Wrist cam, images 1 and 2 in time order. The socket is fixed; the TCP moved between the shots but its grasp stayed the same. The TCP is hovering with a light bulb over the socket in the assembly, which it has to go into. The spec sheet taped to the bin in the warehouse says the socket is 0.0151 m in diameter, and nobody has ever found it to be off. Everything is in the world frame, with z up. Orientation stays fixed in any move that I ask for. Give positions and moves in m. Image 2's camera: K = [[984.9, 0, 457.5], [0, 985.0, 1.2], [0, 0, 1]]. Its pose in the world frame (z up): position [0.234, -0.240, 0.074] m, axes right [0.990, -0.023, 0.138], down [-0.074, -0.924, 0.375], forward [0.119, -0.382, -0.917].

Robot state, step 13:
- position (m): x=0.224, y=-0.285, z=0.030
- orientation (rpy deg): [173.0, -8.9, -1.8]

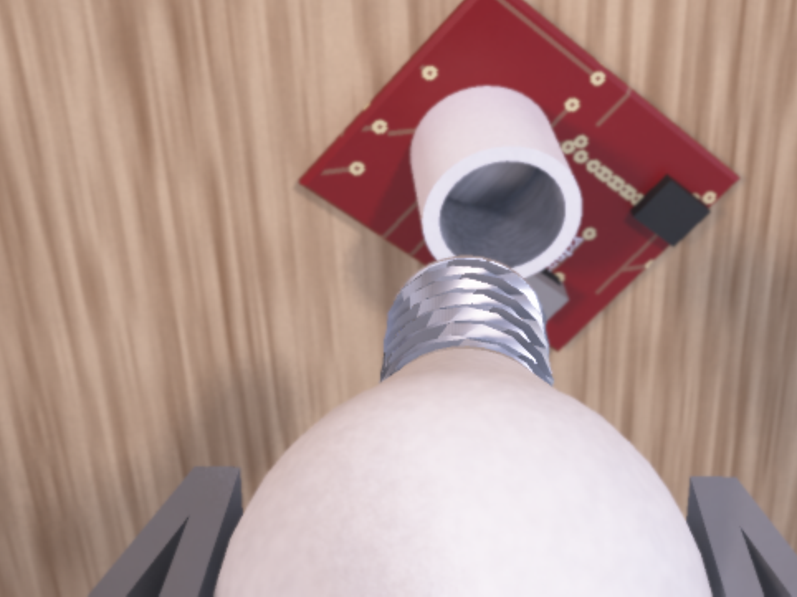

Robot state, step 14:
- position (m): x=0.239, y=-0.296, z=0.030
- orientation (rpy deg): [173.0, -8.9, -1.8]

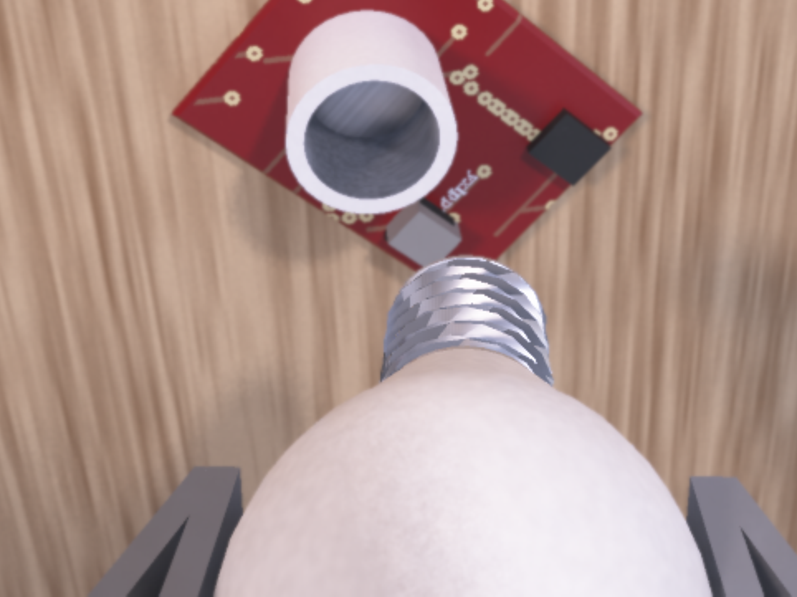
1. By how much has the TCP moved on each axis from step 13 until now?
x=0.015, y=-0.011, z=0.000
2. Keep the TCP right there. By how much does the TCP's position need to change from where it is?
x=0.000, y=0.000, z=0.000
